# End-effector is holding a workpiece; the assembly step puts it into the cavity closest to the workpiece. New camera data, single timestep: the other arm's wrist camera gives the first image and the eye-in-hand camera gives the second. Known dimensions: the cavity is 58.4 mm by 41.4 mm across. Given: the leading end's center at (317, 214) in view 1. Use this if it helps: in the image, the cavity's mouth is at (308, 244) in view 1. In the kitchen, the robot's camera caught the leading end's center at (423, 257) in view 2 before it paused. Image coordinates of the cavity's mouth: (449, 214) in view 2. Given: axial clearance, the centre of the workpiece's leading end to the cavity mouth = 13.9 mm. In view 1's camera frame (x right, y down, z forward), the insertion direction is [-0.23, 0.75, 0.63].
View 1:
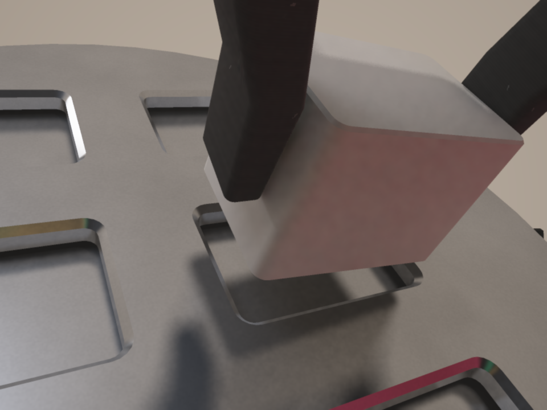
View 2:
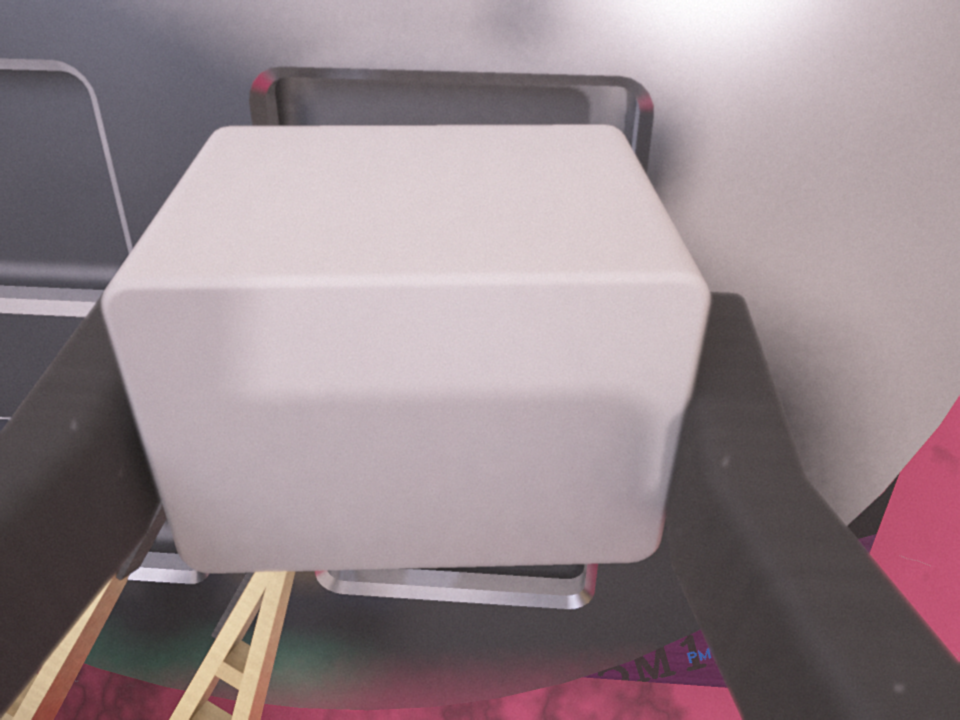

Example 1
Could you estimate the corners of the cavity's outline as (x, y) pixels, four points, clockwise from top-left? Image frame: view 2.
(258, 79), (643, 90), (615, 331), (290, 316)
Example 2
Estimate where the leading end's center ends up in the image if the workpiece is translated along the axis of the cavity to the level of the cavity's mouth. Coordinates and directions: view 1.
(304, 248)
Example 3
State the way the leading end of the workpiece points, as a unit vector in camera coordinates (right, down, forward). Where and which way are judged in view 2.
[-0.04, -0.58, 0.82]
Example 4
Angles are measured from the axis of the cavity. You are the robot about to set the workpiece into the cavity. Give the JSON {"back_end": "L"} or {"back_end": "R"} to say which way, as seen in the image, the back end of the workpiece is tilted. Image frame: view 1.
{"back_end": "R"}
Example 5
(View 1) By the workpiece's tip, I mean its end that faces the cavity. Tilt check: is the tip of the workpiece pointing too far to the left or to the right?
left
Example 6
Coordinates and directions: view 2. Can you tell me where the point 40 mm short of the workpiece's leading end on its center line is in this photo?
(417, 428)
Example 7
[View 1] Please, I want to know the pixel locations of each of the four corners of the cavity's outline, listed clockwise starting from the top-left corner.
(195, 209), (352, 191), (421, 278), (246, 321)
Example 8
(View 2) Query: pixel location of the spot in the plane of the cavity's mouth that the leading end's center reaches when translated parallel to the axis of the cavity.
(435, 222)
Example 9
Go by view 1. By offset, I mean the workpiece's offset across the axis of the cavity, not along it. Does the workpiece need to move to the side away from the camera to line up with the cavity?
Yes
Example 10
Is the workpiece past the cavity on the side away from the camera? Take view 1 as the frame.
No
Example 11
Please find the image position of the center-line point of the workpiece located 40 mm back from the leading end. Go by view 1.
(389, 92)
